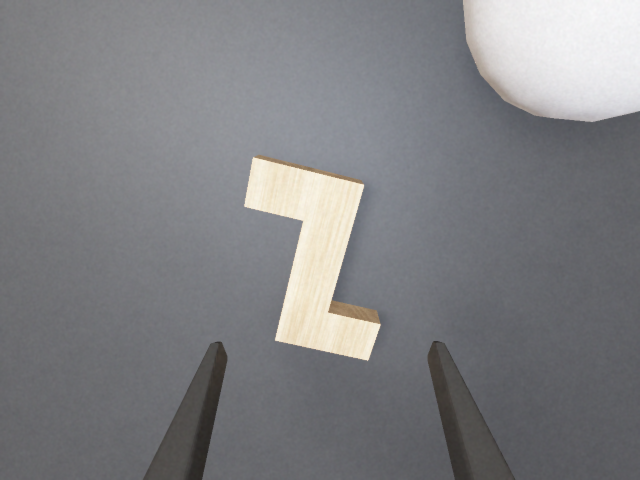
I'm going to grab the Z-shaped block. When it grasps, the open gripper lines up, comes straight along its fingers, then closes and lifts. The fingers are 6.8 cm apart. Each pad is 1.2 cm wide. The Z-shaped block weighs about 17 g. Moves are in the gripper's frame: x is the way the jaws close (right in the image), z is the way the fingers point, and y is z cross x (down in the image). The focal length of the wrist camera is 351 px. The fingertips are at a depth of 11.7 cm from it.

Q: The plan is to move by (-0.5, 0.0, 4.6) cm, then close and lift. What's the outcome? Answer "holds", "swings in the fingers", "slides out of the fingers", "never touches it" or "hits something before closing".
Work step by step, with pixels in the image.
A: Open fingertips: (235, 250) and (395, 249)
Their height above the table: 0.5 cm
Way in: clear.
The fingers overlap it by 1.0 cm from their tips.
Width at the pads: 2.2 cm
Once gripped, the pads press on it head-on.
Weight: about 17 g
Center of mass: (316, 263)
The pads can hold that.
Answer: holds

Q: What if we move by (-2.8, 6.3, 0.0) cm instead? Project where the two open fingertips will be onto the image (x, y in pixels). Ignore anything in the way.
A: (192, 420) and (341, 420)

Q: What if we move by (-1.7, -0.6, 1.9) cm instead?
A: (183, 292) and (372, 292)

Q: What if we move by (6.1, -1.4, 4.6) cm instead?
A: (392, 225) and (565, 224)

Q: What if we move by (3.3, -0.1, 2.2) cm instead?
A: (323, 294) and (507, 293)

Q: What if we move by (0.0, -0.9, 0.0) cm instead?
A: (218, 334) and (435, 333)
